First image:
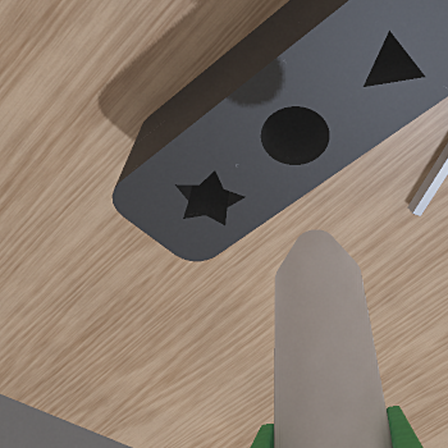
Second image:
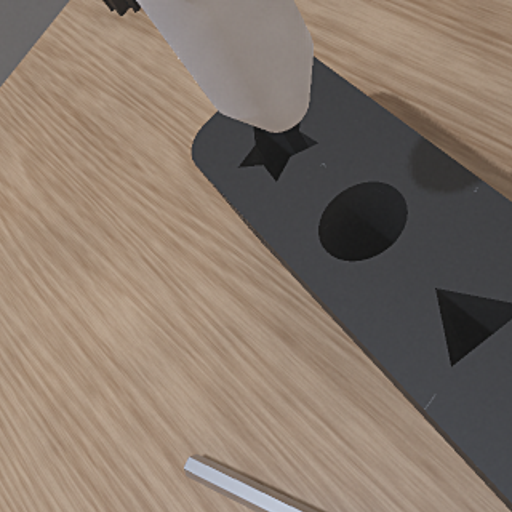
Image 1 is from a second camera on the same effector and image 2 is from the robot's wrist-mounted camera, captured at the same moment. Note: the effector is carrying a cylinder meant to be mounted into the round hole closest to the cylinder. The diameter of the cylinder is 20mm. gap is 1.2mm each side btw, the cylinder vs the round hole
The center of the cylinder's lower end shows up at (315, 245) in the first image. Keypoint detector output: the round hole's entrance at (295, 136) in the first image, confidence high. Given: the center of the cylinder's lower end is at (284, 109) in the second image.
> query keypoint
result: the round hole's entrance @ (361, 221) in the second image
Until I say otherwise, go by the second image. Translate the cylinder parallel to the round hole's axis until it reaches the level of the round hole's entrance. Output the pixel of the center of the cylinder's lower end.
(359, 235)
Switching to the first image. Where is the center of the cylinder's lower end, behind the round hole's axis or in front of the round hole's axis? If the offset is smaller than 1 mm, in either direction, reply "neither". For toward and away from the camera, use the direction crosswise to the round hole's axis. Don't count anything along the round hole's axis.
neither
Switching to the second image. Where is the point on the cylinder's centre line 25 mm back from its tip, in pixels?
(227, 16)
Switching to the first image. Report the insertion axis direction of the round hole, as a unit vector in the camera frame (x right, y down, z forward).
[-0.07, -0.53, 0.85]
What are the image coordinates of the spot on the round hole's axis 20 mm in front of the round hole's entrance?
(296, 172)
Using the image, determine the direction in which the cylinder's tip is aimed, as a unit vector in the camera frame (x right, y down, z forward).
[-0.09, -0.52, 0.85]
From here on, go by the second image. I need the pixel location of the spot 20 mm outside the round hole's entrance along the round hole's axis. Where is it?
(336, 178)
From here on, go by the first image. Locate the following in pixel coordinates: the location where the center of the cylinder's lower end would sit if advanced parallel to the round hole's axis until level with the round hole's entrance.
(307, 137)
